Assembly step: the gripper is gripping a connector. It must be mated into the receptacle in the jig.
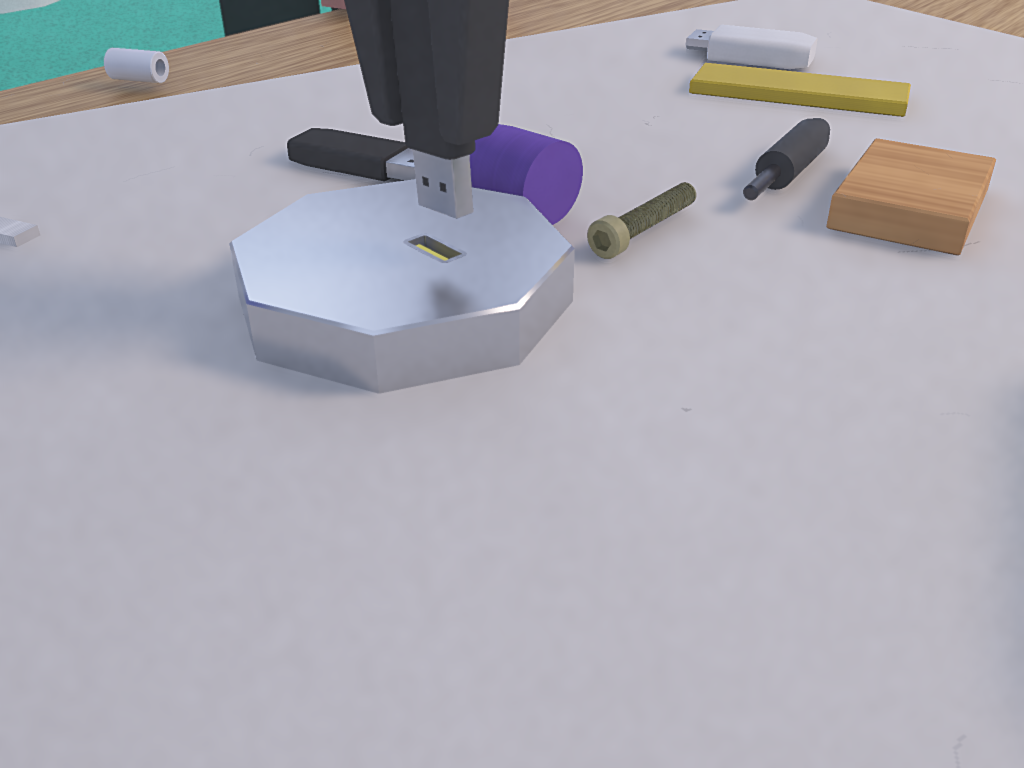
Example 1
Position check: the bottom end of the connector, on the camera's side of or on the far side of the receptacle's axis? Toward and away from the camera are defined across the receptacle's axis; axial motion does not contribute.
Camera's side
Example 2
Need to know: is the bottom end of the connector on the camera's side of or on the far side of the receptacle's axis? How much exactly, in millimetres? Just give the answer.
Camera's side, 3 mm
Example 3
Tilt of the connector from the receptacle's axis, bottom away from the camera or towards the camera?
Towards
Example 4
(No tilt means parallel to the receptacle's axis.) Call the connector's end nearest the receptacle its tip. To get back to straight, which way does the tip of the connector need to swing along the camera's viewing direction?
Away from the camera
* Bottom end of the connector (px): (445, 209)
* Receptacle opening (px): (434, 247)
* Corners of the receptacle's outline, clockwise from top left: (407, 241), (425, 235), (462, 253), (444, 261)
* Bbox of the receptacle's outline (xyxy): [407, 235, 462, 261]
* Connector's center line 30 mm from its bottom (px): (431, 52)
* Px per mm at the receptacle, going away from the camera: 2.1
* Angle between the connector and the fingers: 0 degrees
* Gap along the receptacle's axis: 10 mm
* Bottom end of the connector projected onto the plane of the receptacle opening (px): (447, 253)
